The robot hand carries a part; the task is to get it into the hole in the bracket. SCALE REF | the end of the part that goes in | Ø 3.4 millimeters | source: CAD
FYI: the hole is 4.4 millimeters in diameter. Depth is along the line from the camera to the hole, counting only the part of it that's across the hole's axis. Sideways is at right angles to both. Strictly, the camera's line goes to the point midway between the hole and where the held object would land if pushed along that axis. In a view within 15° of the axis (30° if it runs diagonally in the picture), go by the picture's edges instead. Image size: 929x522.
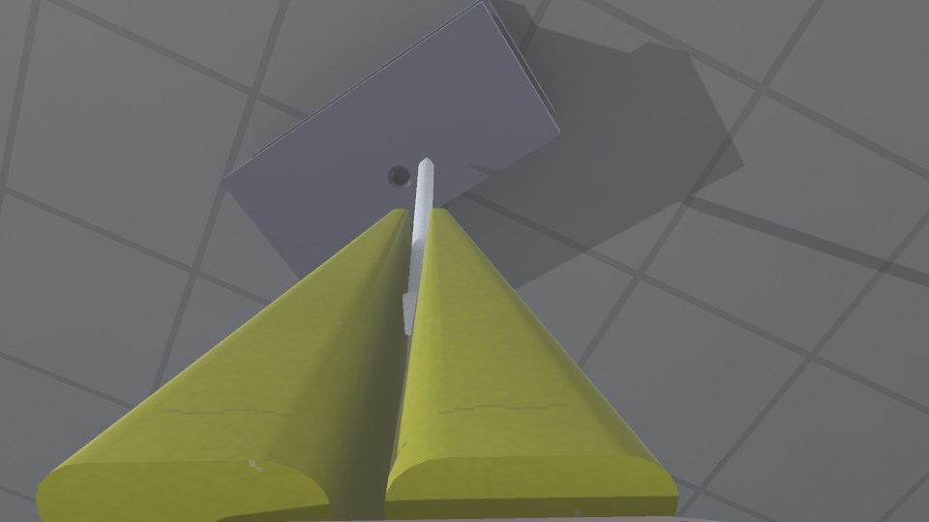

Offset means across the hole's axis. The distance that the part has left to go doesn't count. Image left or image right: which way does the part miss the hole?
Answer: Image right
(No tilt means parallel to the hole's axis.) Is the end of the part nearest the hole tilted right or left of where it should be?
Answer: left
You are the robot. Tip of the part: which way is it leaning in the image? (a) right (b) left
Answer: b
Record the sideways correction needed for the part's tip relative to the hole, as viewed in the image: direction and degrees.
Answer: Right, 7°
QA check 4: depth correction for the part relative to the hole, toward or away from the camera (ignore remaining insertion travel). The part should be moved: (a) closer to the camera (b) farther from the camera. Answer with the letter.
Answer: b
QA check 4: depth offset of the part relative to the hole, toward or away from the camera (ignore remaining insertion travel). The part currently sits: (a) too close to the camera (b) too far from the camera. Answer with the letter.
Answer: a
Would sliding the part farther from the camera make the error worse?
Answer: No
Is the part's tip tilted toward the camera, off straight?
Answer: Yes.
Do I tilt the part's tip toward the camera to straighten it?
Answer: No.
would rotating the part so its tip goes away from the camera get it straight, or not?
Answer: yes
